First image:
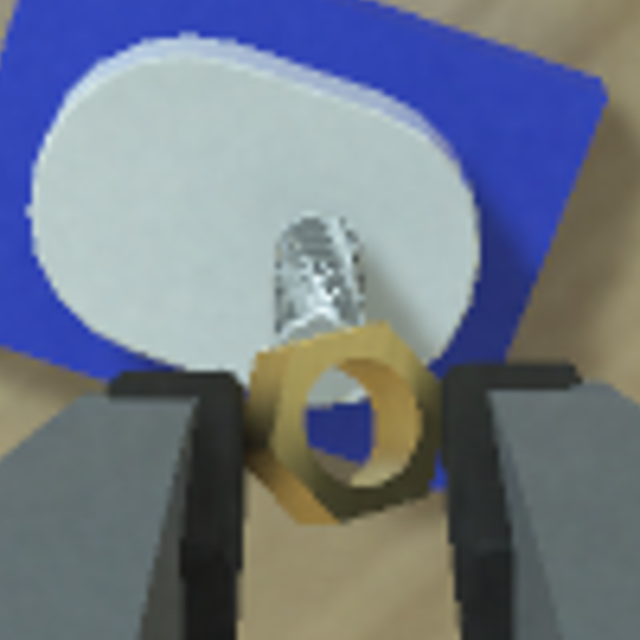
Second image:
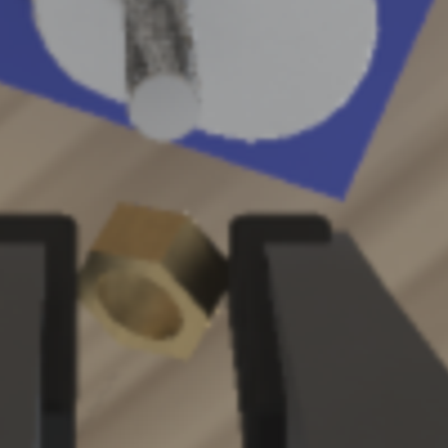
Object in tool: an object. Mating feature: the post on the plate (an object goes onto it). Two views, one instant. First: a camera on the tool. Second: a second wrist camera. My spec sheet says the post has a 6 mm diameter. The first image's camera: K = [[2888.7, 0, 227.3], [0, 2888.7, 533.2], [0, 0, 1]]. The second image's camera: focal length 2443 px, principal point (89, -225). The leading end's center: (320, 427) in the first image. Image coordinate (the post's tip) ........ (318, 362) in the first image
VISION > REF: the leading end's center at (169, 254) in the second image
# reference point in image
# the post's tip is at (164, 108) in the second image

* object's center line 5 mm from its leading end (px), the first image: (361, 421)
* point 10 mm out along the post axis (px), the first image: (318, 417)
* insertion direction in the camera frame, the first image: [0.03, -0.37, 0.93]
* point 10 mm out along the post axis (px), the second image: (168, 164)
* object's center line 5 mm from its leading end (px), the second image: (139, 304)
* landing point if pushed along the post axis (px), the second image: (162, 139)
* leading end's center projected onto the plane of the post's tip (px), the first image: (320, 320)

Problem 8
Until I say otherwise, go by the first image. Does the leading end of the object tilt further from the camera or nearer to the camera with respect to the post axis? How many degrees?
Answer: 23° further

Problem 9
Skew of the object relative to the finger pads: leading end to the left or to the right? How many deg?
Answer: 26° left

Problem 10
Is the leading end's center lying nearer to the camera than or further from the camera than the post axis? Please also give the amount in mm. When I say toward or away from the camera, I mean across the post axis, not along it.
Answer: 3 mm nearer

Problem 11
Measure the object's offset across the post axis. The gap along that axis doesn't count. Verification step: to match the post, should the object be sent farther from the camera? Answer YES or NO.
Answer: YES
